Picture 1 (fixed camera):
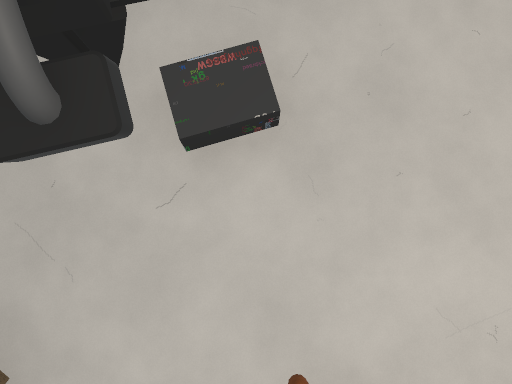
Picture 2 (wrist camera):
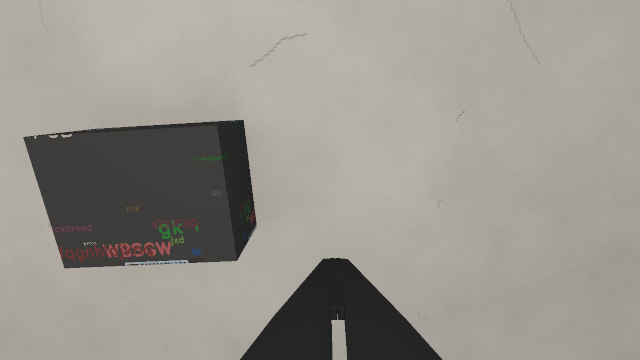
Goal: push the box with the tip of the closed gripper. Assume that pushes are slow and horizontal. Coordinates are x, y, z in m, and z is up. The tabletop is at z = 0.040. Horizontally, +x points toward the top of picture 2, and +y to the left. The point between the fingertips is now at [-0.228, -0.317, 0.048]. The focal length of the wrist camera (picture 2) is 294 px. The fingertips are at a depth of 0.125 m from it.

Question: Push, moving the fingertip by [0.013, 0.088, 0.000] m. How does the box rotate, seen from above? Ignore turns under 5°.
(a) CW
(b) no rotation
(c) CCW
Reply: a

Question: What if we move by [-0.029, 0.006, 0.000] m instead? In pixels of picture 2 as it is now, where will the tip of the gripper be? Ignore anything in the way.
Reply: [320, 319]

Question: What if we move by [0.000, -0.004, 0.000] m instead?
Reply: [344, 262]
